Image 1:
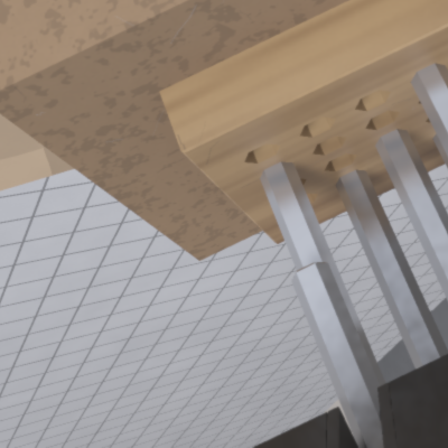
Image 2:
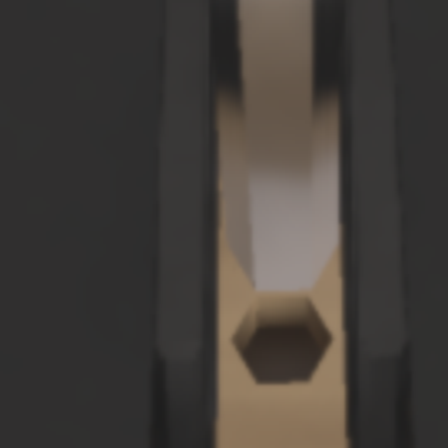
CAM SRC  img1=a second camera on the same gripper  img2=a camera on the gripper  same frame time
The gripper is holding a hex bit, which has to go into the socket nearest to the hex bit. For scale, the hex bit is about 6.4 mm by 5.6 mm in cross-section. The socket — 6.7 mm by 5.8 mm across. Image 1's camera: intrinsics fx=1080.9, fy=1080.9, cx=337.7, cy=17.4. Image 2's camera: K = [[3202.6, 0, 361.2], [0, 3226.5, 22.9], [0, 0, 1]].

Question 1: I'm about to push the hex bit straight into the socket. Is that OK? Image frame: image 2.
Yes. It's lined up and straight, so slide it straight in.
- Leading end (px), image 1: (308, 269)
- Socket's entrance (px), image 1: (262, 153)
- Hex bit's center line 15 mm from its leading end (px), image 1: (345, 359)
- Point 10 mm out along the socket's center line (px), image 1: (283, 206)
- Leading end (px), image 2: (282, 245)
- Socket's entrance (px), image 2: (282, 339)
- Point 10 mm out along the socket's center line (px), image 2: (281, 297)
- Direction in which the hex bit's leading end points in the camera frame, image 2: [-0.02, 0.35, 0.94]
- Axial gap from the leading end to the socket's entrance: 21.4 mm
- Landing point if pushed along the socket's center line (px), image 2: (283, 339)
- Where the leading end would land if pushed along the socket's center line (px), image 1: (261, 154)
